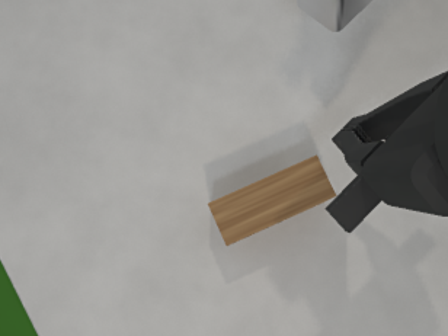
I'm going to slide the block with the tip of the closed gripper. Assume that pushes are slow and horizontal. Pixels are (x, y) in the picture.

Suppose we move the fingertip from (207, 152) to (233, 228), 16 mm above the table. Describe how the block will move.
It slides, and turns counterclockwise by about 45° (seen from above).
